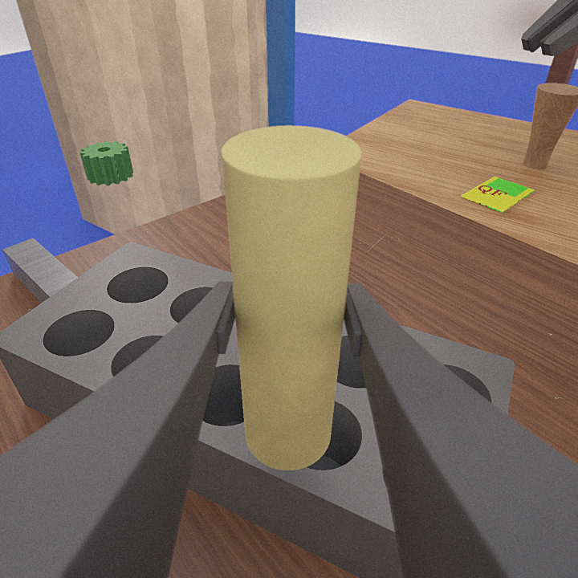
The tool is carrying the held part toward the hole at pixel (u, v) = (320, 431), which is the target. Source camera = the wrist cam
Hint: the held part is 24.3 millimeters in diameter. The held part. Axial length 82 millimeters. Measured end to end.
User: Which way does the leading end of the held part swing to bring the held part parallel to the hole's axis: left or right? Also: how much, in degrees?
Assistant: 0°
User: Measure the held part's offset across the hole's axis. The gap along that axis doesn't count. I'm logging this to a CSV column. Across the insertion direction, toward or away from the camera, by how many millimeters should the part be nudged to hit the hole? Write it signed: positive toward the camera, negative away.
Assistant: -12.3
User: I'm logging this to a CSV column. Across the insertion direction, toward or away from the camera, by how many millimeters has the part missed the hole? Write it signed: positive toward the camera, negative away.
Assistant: 12.3
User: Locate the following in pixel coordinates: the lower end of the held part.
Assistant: (288, 431)
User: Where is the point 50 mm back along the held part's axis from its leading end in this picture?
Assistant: (289, 293)
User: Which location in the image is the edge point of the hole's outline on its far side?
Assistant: (320, 398)
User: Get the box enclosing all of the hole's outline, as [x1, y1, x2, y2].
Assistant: [278, 398, 362, 470]
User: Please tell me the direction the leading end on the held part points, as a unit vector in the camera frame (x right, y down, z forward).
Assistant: [-0.01, 0.79, 0.62]
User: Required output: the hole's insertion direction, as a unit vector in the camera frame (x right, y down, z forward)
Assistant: [0.00, 0.79, 0.62]
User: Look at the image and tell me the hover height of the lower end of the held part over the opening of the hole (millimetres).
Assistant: 17.1 mm
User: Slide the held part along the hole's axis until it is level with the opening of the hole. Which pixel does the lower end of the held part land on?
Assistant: (287, 464)
